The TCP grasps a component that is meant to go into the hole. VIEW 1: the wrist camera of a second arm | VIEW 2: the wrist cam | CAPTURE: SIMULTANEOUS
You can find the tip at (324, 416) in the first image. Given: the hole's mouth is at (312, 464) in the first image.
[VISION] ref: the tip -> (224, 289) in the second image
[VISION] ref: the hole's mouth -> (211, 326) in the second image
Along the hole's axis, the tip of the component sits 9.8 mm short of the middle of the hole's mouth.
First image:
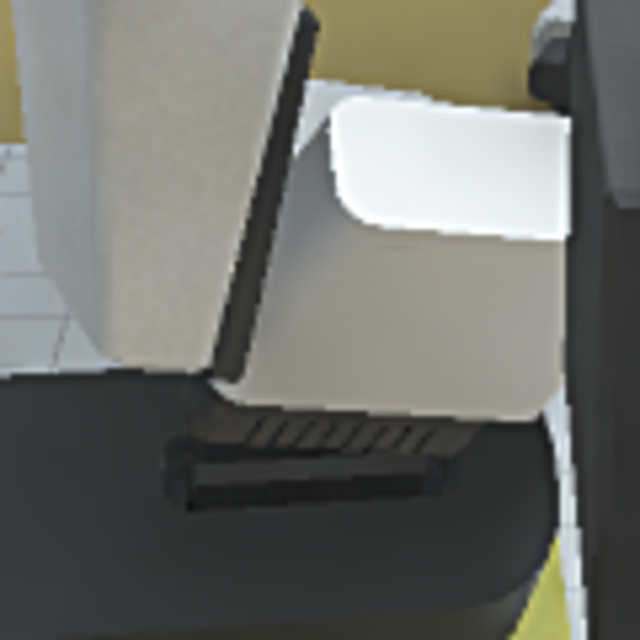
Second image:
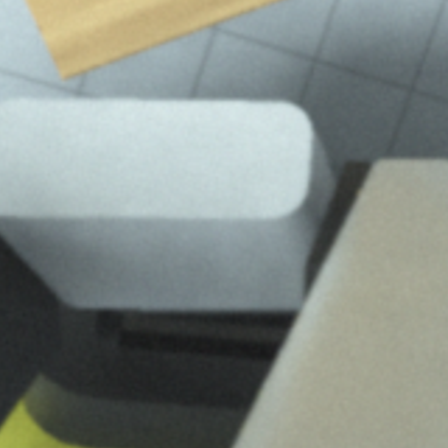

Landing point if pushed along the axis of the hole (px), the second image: (212, 326)
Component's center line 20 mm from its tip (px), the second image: (180, 218)
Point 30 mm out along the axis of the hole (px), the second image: (251, 199)
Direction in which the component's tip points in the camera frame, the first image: [-0.40, 0.57, 0.71]
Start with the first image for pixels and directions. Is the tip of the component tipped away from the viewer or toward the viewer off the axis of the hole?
Toward
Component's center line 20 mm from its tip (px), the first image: (431, 278)
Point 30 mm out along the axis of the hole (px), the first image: (355, 303)
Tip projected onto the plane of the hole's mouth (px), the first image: (311, 465)
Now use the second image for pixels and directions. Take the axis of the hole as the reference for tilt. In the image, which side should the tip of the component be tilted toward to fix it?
Left
